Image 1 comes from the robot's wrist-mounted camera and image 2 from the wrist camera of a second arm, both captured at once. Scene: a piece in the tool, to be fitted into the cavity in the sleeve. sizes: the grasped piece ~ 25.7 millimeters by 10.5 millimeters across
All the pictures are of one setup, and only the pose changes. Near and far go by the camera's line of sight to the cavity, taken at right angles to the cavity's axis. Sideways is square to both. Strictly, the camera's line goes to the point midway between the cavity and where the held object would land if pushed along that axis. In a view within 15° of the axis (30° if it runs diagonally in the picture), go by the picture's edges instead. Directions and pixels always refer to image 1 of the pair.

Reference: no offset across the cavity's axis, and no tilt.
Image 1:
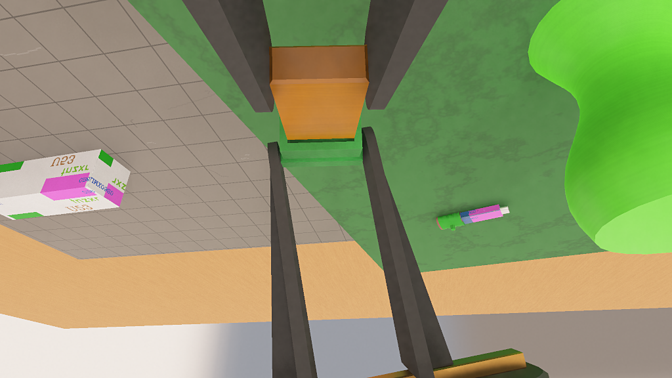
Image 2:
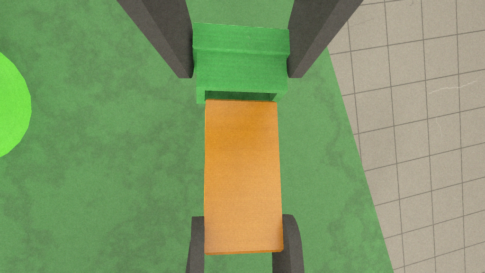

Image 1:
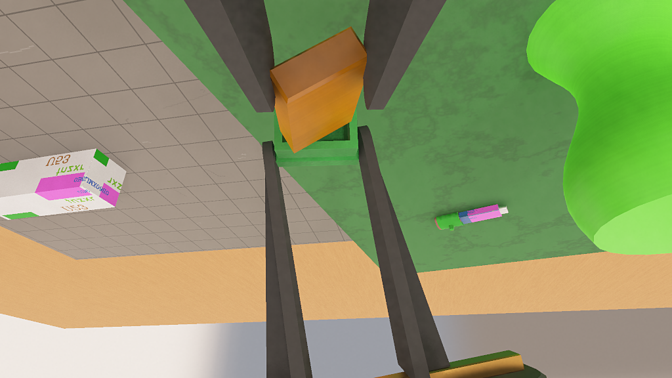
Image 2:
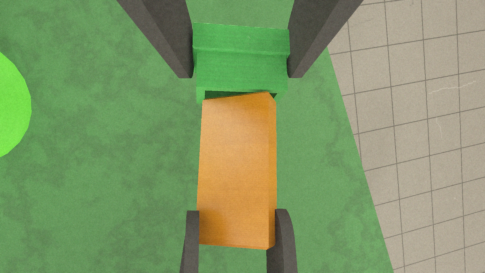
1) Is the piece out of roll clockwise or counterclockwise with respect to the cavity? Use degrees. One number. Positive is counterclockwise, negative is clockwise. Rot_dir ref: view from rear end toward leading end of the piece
29
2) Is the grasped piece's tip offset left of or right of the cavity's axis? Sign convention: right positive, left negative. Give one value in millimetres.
0.1
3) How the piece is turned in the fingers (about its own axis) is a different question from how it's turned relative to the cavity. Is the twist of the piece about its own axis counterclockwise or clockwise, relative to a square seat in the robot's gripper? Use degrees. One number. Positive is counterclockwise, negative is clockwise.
29
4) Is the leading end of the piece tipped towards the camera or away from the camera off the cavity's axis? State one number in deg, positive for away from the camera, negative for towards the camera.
0
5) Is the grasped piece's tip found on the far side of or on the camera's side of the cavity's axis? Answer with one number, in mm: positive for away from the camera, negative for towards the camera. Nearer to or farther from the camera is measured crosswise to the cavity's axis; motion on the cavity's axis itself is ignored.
0.1
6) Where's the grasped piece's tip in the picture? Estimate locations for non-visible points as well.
(315, 126)
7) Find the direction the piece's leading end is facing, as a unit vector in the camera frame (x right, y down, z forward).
[-0.07, 0.16, 0.98]

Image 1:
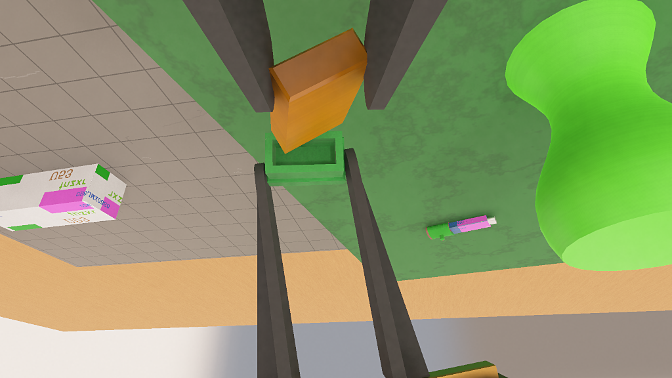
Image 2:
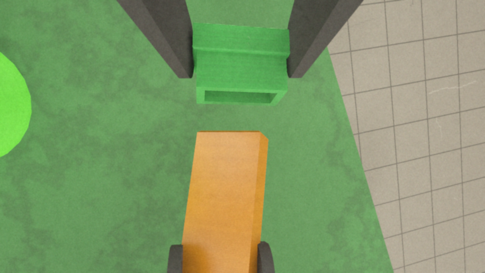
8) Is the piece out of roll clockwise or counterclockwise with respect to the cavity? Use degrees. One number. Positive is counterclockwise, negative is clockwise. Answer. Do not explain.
29
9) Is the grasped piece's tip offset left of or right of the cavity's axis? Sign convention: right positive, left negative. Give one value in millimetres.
2.7
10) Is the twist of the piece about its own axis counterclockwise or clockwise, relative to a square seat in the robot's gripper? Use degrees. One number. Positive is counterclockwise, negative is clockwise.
29
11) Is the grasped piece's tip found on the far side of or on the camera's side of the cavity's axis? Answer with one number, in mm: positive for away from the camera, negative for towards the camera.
6.0
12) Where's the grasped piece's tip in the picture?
(307, 127)
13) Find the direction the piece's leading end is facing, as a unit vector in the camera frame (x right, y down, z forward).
[-0.15, 0.17, 0.97]

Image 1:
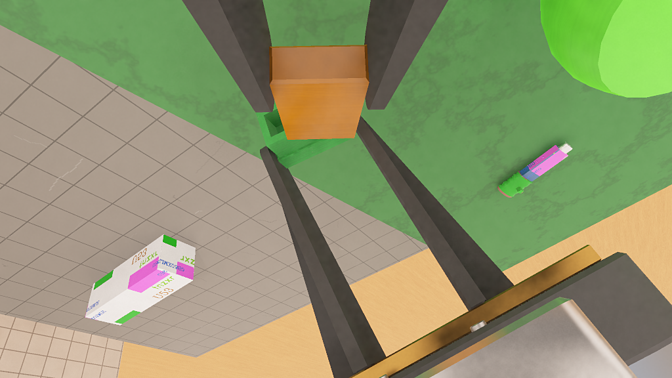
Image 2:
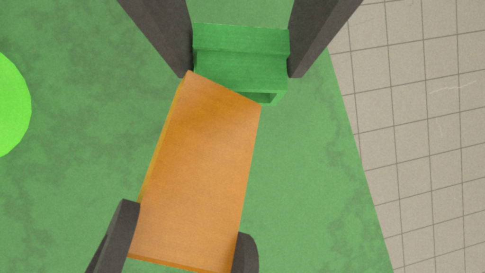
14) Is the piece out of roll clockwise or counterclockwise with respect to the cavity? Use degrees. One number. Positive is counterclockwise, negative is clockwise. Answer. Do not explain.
-19
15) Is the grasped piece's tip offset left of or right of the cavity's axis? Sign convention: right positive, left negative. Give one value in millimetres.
4.6
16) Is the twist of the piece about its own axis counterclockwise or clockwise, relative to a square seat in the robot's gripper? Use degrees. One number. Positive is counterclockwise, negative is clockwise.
0
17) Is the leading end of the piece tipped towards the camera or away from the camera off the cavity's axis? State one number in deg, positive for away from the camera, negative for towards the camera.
16
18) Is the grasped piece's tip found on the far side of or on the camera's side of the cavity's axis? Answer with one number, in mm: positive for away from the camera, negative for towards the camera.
-15.1
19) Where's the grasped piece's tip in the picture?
(320, 126)
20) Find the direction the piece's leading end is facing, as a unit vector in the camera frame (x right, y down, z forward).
[-0.03, 0.16, 0.99]

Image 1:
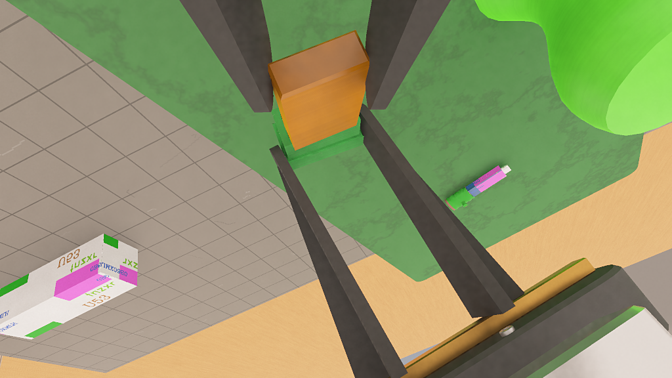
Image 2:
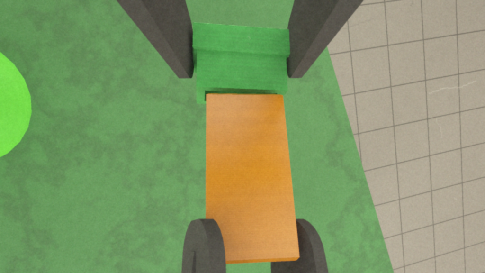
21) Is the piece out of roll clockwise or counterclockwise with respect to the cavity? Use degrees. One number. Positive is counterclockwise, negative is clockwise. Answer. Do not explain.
3
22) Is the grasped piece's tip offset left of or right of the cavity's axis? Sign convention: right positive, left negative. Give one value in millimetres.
1.4
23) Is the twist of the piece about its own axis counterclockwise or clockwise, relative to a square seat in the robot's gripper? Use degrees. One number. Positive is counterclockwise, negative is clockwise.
21
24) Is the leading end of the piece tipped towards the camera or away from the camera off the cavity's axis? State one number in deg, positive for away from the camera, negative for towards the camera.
8
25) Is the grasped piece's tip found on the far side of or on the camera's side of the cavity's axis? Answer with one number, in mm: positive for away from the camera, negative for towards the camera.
-7.1
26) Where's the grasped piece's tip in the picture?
(320, 126)
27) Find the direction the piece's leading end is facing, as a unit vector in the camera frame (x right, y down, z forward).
[-0.03, 0.16, 0.99]

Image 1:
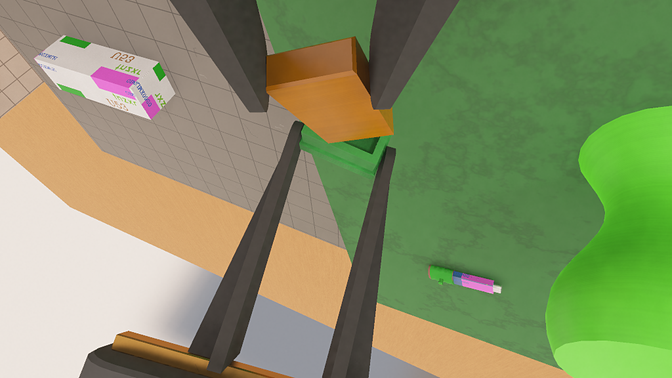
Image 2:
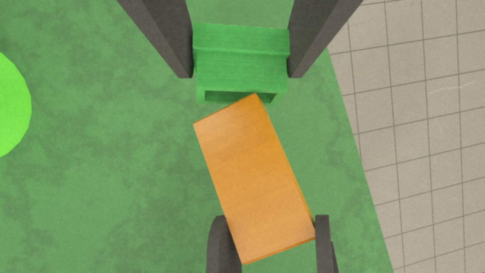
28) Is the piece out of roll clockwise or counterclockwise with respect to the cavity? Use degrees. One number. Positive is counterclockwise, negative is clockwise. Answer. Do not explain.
26
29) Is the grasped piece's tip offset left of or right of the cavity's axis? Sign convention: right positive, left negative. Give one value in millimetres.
4.7
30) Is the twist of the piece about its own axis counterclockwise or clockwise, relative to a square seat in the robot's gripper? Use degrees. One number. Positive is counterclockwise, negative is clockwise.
0
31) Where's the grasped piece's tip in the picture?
(360, 126)
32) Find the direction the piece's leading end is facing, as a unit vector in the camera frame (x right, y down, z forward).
[0.32, 0.17, 0.93]
